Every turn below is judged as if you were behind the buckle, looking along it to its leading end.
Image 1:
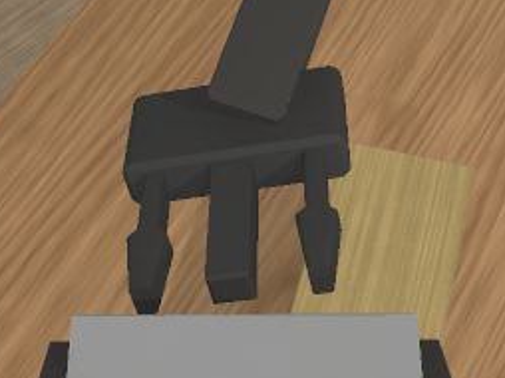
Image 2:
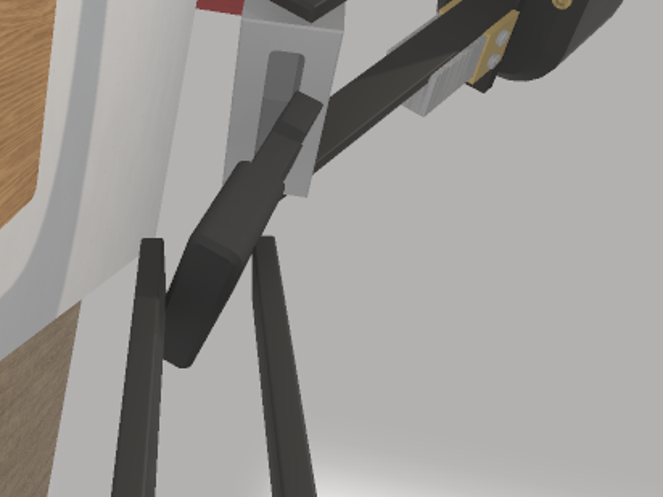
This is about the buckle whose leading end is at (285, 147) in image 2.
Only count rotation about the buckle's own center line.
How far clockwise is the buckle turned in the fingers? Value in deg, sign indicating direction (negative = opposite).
+17

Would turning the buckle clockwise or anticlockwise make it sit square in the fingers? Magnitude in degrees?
anticlockwise, 17°
